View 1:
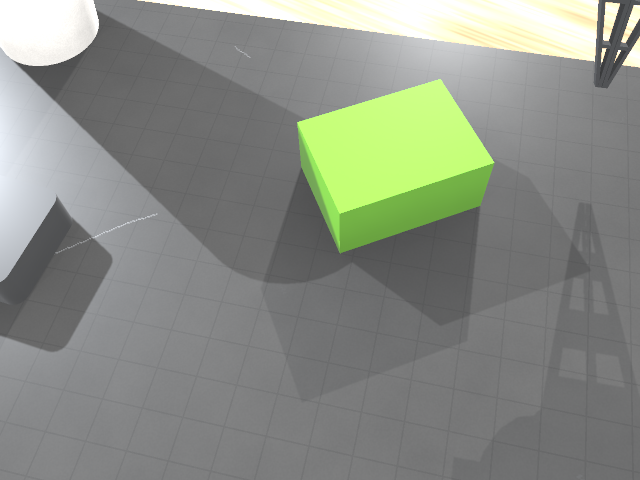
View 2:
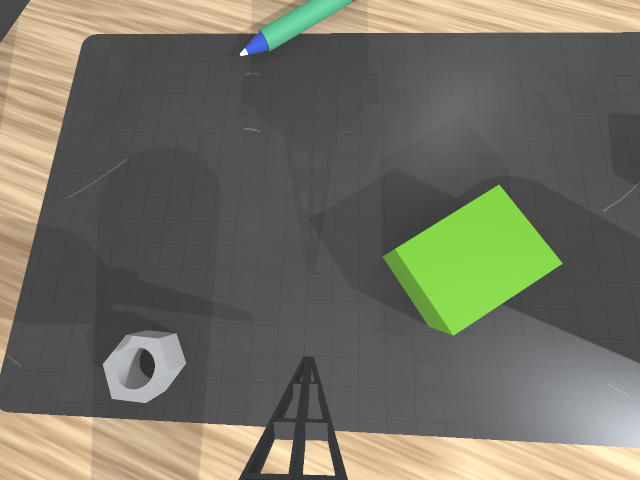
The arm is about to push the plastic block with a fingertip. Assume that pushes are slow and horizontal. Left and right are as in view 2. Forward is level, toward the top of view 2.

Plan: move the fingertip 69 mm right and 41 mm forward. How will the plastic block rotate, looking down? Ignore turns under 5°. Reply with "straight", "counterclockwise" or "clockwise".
straight
